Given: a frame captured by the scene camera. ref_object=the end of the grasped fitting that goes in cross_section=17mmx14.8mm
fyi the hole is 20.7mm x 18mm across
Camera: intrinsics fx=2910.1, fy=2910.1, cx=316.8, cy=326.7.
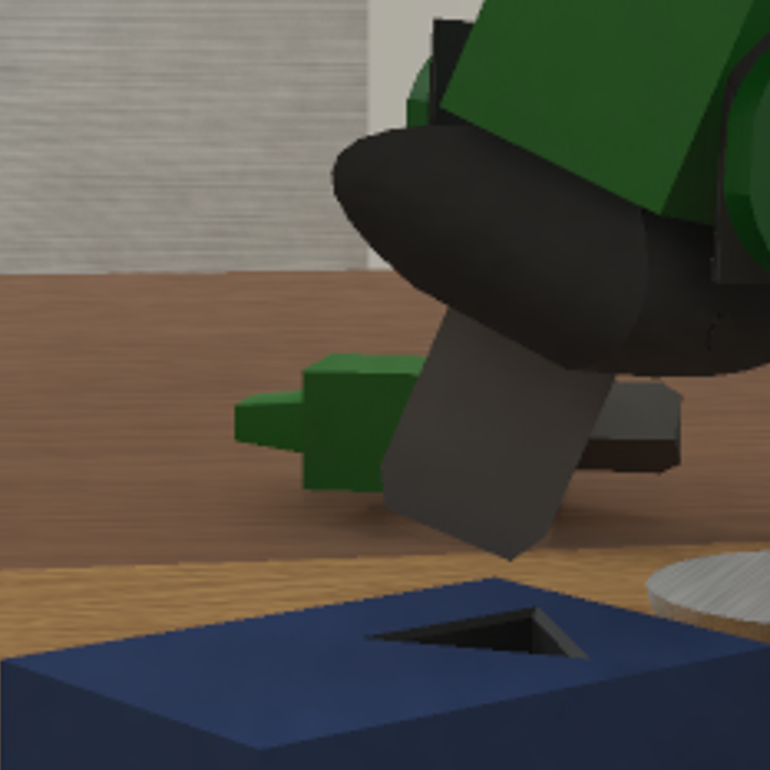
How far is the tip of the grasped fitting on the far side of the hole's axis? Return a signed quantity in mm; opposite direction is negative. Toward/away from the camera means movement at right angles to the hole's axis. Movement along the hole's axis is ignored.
-3.1

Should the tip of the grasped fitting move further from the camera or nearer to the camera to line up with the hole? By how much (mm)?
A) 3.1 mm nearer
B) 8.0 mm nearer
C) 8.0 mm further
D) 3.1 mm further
D

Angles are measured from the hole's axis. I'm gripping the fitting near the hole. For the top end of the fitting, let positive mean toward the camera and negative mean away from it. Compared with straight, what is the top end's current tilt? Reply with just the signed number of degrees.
4

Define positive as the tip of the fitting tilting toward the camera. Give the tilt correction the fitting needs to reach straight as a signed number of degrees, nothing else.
4

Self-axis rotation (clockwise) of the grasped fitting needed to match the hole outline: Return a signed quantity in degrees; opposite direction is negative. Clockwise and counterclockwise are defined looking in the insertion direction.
16
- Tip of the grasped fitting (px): (450, 526)
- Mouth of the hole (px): (494, 633)
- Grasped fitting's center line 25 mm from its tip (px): (551, 291)
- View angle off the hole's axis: 77°
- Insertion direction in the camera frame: [0.00, 0.99, 0.12]
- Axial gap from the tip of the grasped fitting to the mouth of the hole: 11.3 mm
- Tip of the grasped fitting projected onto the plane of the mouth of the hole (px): (449, 640)
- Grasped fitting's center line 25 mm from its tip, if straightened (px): (452, 269)
